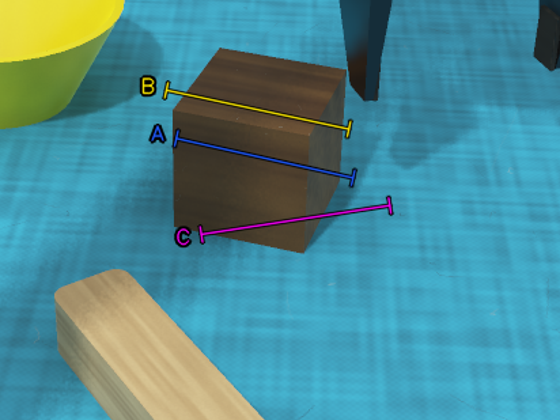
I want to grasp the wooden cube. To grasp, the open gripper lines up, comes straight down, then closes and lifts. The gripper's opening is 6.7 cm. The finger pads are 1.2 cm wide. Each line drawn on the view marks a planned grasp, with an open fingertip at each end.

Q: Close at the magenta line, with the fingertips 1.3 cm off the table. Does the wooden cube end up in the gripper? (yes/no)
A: no
